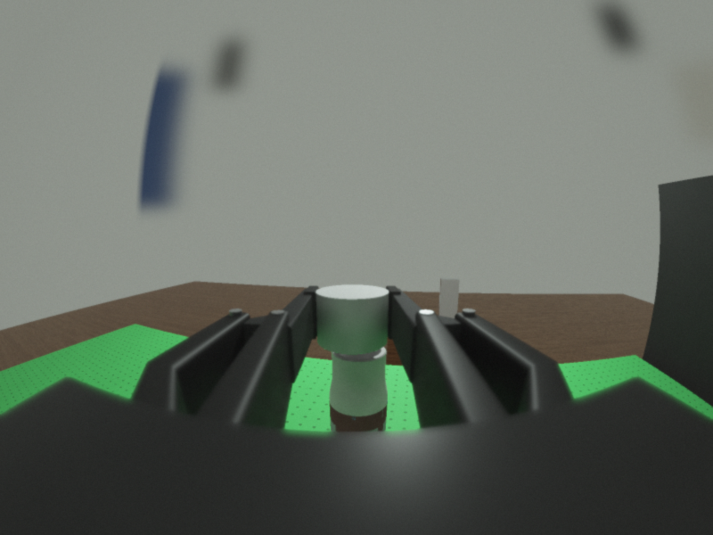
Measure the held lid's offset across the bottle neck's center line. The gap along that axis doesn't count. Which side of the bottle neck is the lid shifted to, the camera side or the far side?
The camera side, 9 mm.
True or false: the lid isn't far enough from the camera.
True
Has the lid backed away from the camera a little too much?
No
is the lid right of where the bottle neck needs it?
no
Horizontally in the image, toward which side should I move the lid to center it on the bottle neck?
The right.
